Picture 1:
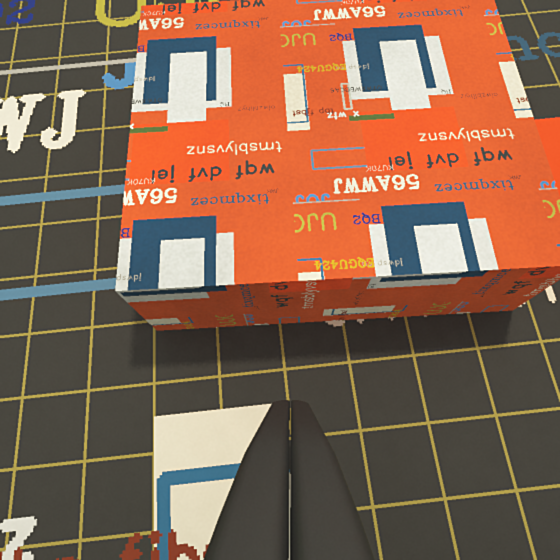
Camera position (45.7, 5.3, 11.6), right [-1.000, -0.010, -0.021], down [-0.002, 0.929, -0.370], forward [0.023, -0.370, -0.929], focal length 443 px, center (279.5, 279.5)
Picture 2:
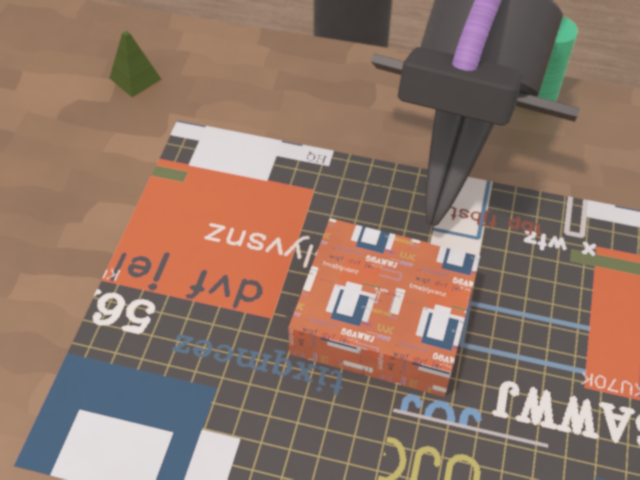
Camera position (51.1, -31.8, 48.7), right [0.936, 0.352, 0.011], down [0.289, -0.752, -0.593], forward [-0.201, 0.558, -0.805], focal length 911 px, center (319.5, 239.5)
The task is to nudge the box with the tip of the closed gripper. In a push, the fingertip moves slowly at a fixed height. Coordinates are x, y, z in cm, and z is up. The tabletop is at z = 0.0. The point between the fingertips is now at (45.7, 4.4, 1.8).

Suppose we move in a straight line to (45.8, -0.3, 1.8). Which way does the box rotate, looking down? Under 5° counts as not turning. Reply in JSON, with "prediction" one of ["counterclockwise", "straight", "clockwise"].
{"prediction": "clockwise"}

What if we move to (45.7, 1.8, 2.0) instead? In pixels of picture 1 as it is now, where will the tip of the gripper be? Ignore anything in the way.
(290, 290)

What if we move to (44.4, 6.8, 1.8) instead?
(356, 540)
